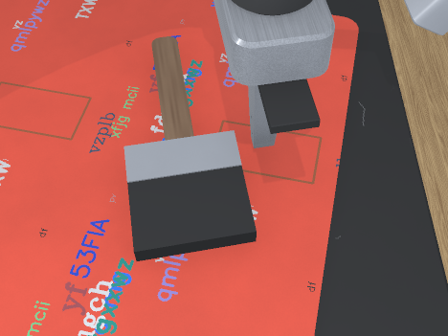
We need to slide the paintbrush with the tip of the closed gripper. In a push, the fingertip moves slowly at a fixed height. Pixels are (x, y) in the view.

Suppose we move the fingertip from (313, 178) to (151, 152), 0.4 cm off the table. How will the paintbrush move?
It slides along with almost no turn.
